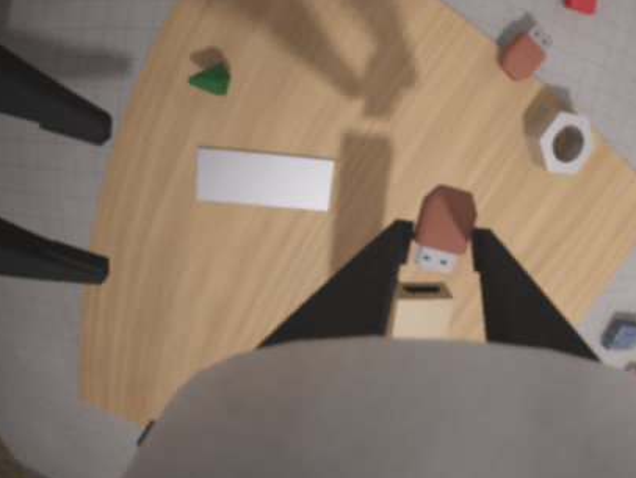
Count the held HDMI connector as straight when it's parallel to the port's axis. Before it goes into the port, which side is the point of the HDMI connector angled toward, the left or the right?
It's angled toward the left.

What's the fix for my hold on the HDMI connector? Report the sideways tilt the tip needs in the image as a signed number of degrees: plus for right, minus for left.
5°

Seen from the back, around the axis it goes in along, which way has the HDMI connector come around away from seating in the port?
Clockwise

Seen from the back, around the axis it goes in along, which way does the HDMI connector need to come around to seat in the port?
Counterclockwise

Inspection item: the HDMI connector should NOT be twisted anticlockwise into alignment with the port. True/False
False

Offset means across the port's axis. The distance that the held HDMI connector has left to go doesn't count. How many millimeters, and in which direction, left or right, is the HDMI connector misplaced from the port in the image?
1.9 mm, right

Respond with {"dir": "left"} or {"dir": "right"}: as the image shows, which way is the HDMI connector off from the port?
{"dir": "right"}

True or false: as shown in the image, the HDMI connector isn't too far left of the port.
True
